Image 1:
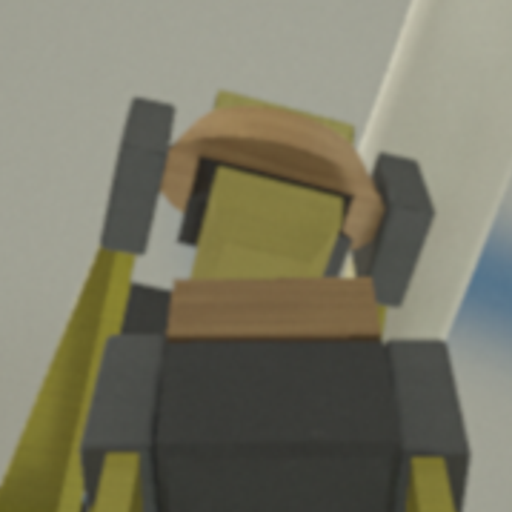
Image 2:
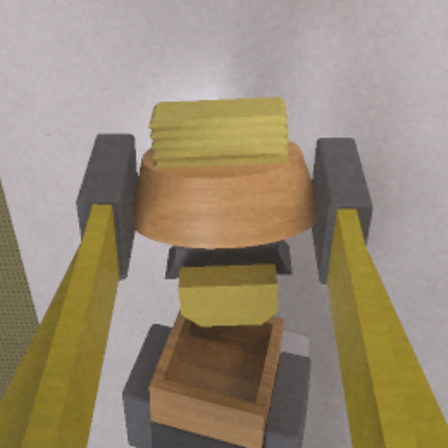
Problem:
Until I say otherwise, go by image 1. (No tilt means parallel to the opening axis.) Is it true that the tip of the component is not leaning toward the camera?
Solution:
Yes
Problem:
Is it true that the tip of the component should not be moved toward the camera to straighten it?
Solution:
No
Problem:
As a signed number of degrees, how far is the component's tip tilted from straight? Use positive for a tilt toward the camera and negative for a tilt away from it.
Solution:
-4°
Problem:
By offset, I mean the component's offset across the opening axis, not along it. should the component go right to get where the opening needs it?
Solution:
yes
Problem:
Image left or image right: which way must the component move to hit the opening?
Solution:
Image right
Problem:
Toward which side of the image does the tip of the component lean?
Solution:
Left
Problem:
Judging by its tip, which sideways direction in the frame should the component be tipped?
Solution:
Right
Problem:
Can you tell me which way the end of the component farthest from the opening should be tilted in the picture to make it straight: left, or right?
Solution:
Left
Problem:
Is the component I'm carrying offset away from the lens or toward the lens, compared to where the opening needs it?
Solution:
It's offset toward the lens.
